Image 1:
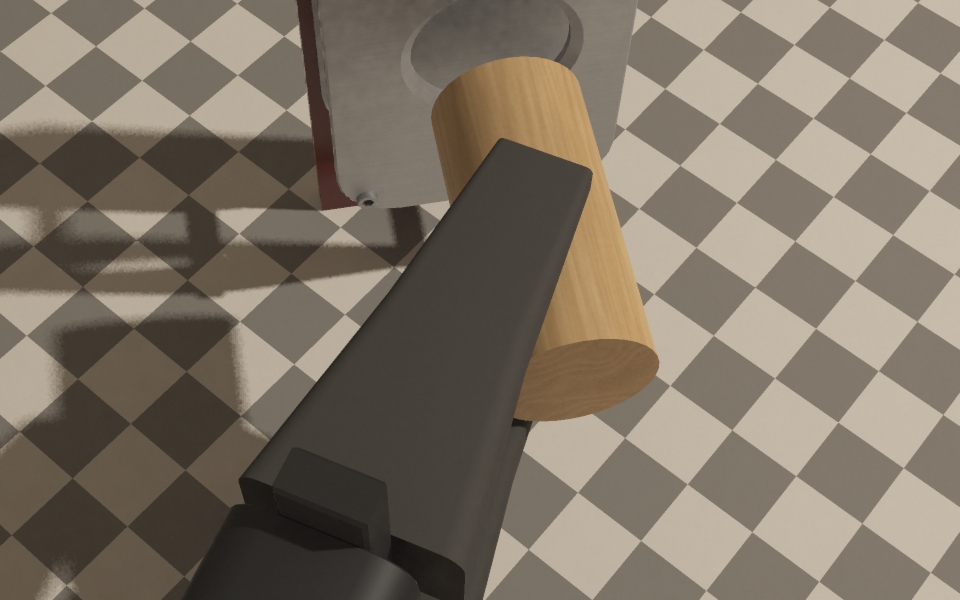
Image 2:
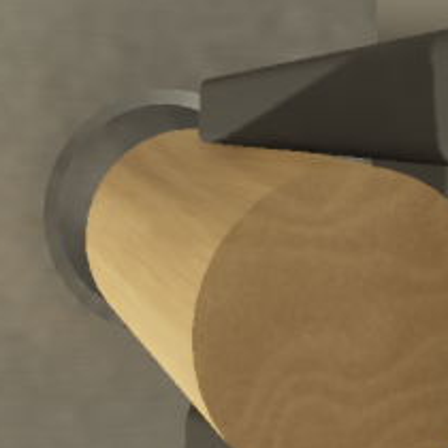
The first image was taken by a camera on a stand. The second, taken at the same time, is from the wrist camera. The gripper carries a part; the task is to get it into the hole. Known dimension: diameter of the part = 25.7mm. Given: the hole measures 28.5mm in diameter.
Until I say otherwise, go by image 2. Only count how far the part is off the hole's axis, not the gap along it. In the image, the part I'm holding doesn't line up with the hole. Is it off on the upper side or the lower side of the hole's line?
lower

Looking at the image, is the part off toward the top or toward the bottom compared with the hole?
It's off toward the bottom of the image.
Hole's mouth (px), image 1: (492, 53)
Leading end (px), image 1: (506, 107)
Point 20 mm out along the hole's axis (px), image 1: (516, 145)
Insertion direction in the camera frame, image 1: [-0.19, -0.85, 0.49]
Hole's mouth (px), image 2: (166, 211)
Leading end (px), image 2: (190, 234)
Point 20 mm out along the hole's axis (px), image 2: (203, 232)
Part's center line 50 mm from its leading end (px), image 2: (339, 322)
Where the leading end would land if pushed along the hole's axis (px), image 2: (167, 220)
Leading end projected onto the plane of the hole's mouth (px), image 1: (491, 49)
